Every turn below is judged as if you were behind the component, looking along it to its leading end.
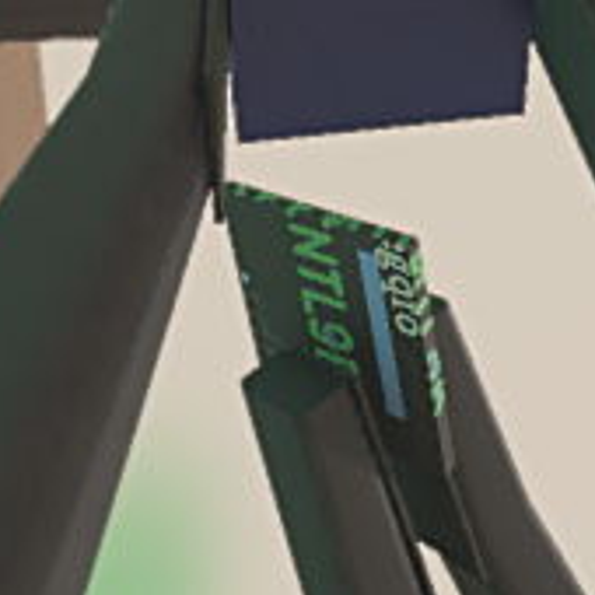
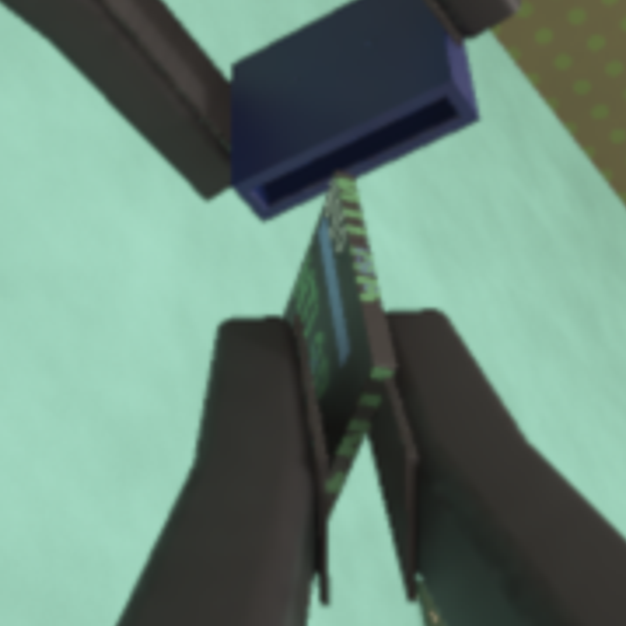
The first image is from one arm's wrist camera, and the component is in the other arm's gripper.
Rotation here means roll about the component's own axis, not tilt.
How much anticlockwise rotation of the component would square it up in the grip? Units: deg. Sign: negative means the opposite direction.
18
